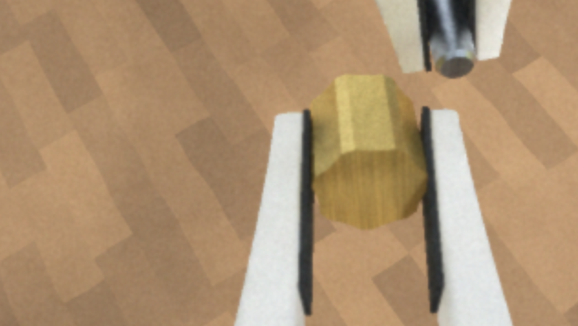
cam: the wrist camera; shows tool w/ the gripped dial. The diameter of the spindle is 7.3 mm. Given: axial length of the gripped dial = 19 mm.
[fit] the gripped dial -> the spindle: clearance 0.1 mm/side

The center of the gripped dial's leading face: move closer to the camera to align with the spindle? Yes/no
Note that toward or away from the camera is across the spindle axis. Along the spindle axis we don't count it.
Yes
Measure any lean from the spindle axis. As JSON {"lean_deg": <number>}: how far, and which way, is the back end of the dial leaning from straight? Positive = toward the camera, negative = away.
{"lean_deg": 14}
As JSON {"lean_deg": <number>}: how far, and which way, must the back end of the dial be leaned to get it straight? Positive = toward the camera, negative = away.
{"lean_deg": -14}
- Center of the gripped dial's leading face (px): x=361, y=113
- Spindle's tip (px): x=456, y=67
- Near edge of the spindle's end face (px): x=456, y=57
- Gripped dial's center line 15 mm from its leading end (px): x=368, y=173
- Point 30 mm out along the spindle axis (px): x=492, y=224
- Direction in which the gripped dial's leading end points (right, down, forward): [-0.07, -0.69, 0.72]
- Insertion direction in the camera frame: [-0.09, -0.84, 0.53]
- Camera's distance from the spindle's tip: 11.8 cm
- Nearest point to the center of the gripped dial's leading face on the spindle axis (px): x=459, y=80
